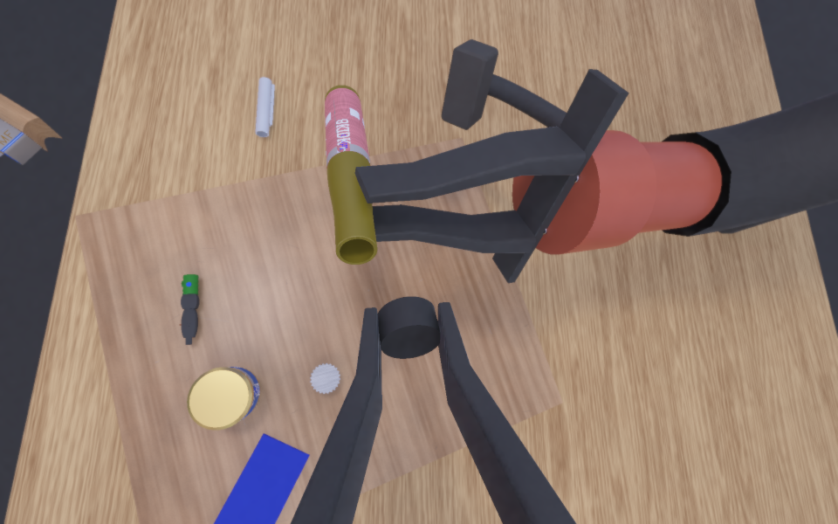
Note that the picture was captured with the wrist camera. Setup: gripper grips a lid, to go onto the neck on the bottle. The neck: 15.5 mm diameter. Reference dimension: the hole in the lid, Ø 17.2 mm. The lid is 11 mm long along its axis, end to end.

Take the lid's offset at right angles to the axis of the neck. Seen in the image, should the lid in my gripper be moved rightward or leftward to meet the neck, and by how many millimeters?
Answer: Leftward, 14 mm

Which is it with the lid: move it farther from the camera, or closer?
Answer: Move it closer to the camera, 4 mm.

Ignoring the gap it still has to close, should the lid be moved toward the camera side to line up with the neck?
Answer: Yes
